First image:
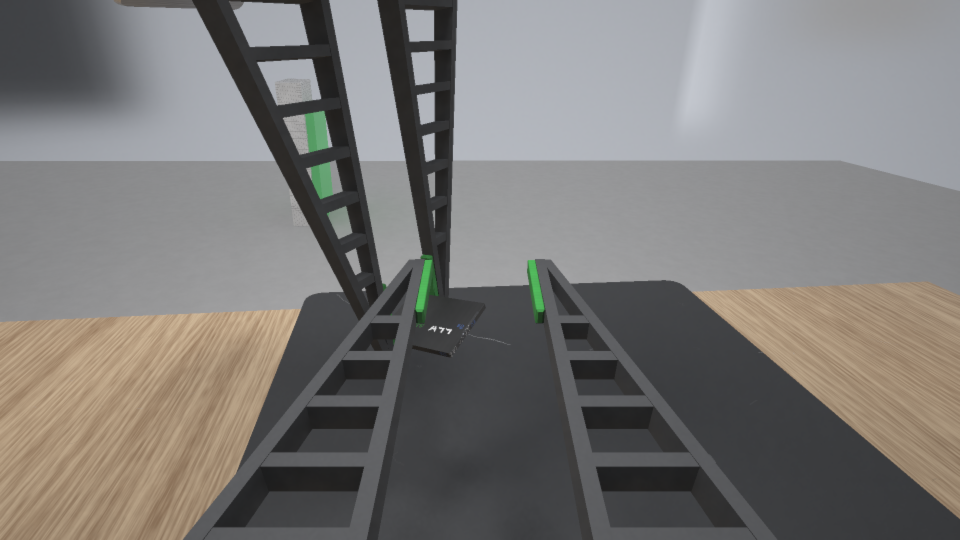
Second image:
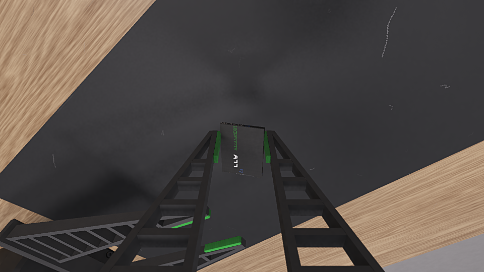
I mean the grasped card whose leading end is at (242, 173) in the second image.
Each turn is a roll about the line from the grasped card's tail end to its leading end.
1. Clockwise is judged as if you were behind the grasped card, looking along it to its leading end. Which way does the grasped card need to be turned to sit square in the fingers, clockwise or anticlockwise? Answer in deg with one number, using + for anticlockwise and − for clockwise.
15

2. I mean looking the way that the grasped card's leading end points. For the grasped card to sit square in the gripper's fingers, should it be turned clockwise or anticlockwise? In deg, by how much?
Anticlockwise, 15°

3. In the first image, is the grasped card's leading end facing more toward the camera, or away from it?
Toward

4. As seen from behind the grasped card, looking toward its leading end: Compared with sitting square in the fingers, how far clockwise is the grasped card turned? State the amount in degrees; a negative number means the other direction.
15

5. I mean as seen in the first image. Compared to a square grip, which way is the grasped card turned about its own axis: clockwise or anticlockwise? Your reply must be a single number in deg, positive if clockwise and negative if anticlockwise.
-15
